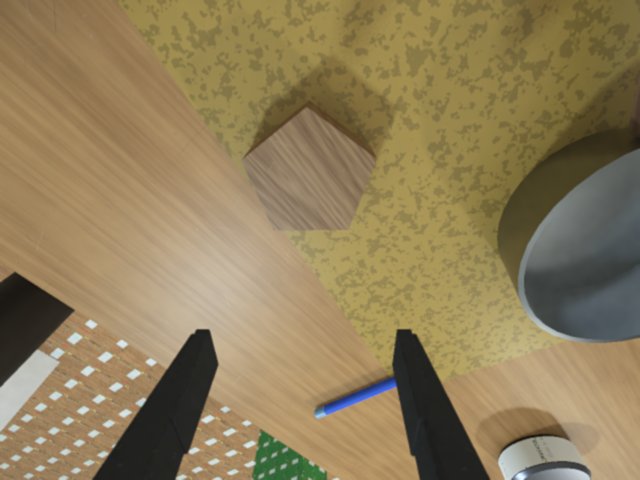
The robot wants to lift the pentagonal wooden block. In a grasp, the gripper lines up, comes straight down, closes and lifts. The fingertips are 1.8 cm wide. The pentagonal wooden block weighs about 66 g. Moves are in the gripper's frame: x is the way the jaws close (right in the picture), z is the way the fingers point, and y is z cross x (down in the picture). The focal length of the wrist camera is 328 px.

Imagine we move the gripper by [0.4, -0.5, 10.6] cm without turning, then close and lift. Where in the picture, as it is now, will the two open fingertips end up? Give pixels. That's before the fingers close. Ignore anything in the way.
[265, 218] and [372, 217]

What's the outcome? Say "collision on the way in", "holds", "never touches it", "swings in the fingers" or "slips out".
holds
